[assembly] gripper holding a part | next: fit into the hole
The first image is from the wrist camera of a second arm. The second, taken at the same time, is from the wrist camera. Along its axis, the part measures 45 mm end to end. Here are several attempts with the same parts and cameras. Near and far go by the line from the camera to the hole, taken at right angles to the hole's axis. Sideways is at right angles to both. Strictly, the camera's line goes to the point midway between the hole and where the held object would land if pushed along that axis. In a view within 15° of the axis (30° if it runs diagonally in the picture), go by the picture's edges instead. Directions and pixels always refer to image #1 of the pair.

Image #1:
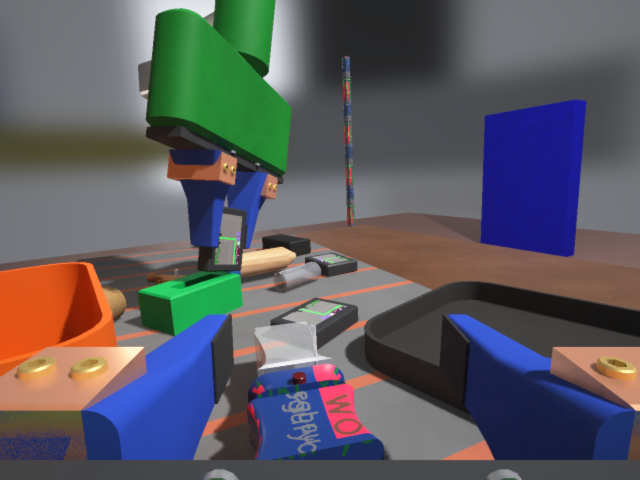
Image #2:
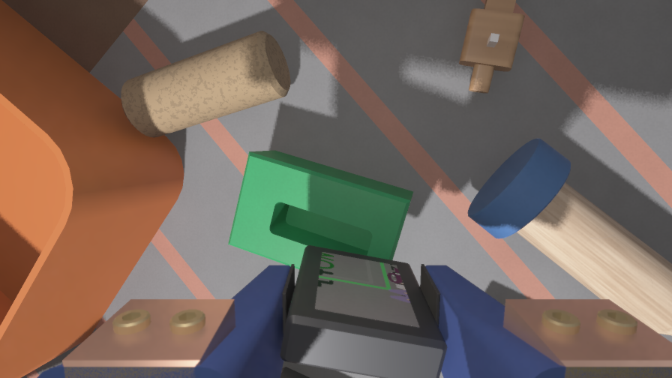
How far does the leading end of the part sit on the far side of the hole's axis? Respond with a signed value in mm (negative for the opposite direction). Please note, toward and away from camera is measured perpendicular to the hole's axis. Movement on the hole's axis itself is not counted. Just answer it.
4.4
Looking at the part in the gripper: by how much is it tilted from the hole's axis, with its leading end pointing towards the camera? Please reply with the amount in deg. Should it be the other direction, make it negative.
8
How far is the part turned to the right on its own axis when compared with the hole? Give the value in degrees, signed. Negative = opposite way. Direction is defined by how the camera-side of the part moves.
4
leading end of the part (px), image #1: (220,270)
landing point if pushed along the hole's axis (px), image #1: (220,276)

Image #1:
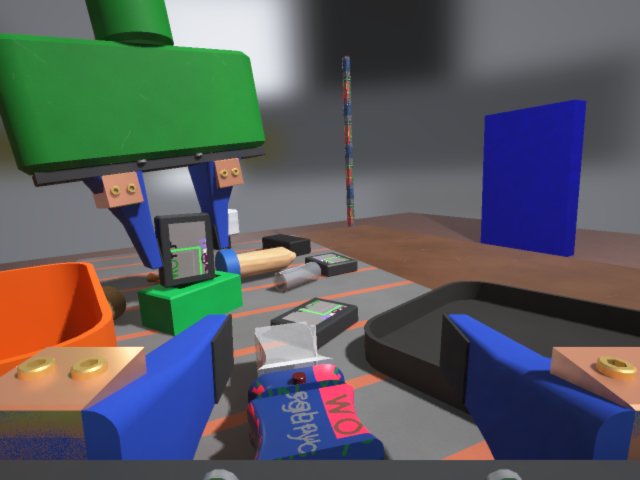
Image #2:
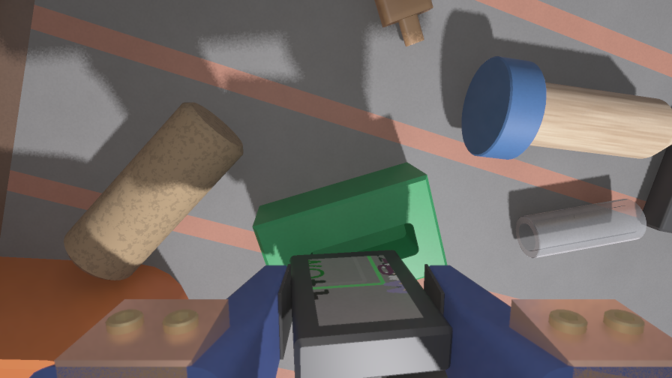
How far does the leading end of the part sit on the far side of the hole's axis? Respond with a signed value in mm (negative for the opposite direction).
-6.0
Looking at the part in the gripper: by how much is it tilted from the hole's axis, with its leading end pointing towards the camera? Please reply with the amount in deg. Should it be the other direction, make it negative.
1
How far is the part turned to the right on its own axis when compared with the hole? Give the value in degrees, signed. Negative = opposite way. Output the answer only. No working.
-16
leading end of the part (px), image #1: (188,282)
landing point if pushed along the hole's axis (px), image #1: (188,284)

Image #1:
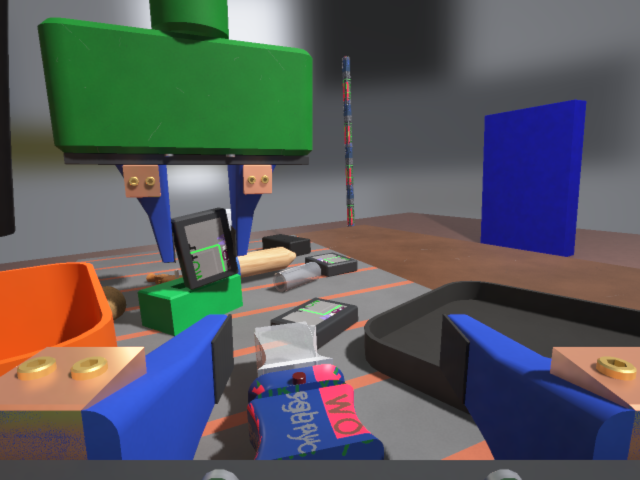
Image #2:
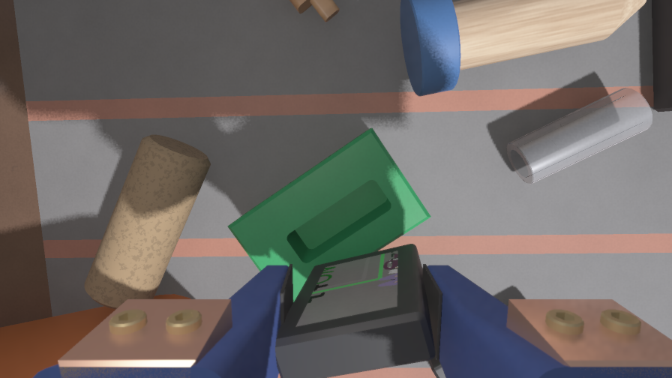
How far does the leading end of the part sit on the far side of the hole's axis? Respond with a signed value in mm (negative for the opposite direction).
-14.0
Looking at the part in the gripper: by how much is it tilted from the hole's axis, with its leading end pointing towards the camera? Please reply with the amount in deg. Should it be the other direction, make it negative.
-3
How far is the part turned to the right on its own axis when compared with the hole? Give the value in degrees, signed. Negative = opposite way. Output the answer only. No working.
-18
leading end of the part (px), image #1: (212,280)
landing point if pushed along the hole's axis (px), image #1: (213,284)

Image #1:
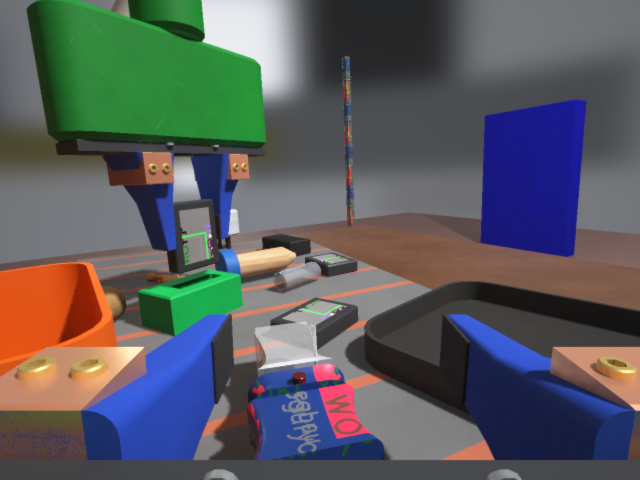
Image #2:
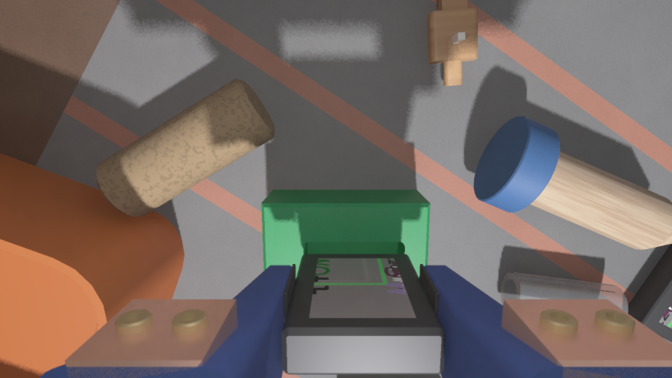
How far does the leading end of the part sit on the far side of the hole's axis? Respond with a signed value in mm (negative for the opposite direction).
0.0
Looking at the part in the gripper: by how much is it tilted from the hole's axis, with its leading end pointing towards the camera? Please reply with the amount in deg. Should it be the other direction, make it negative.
0
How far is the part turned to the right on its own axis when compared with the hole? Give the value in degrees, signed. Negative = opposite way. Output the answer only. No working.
0
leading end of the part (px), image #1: (195,267)
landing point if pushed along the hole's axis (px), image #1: (196,280)

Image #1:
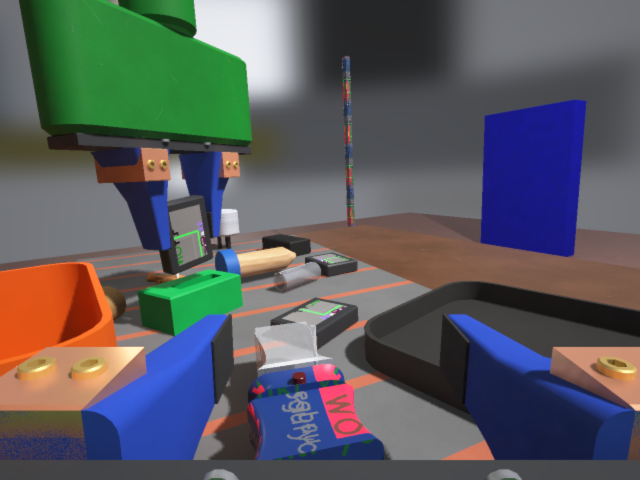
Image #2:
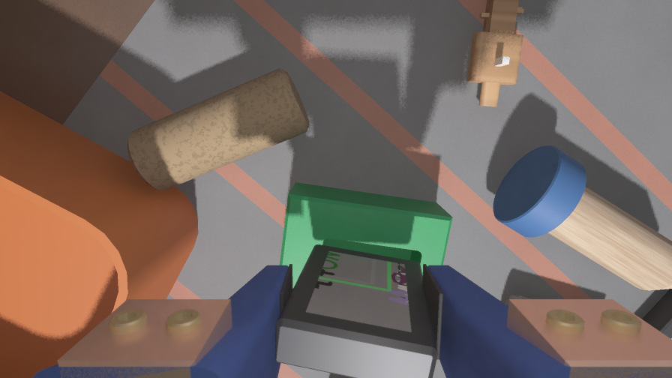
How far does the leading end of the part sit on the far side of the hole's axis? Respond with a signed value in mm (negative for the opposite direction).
-0.5
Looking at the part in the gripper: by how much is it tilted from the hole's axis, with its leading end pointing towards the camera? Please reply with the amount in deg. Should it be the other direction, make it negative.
-6
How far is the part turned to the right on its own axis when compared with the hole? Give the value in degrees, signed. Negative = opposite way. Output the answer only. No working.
0
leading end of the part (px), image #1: (189,265)
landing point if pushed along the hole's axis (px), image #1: (191,281)
